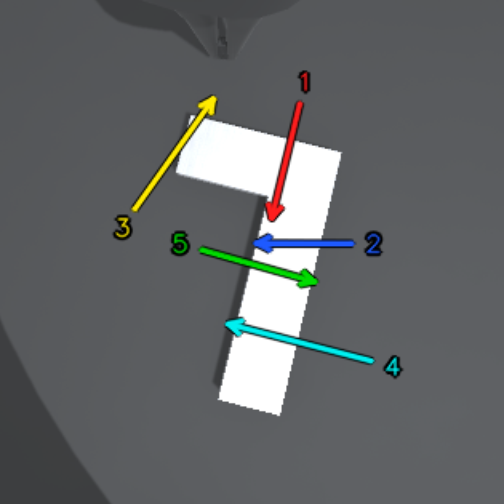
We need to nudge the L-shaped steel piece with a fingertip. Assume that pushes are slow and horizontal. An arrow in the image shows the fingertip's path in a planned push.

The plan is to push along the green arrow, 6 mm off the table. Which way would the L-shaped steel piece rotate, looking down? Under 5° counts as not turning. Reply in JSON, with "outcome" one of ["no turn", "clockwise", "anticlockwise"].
{"outcome": "anticlockwise"}
